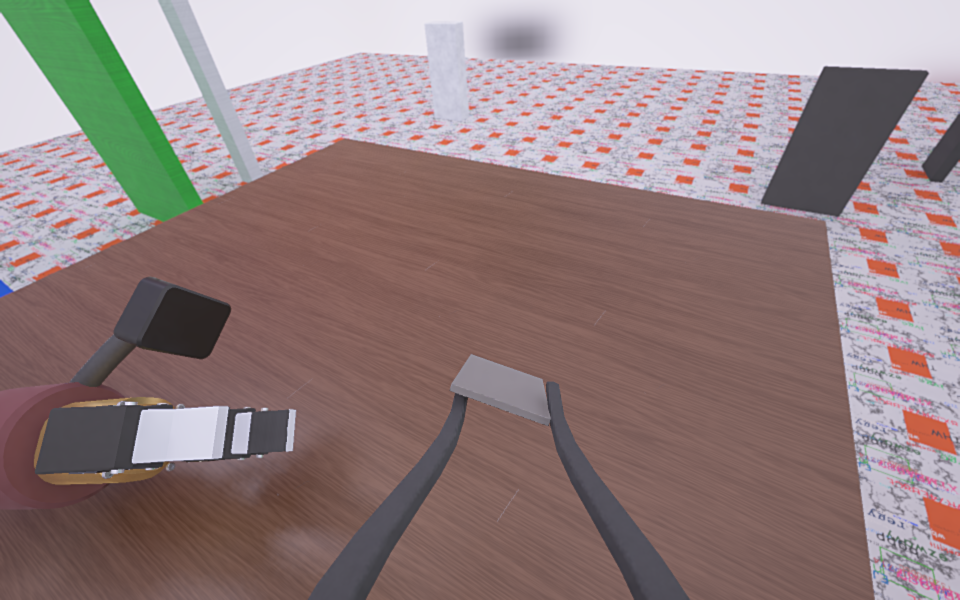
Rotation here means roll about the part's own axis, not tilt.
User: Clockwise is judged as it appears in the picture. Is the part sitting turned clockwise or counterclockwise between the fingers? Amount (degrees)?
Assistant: Clockwise, 17 deg

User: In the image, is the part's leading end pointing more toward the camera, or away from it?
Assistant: Away
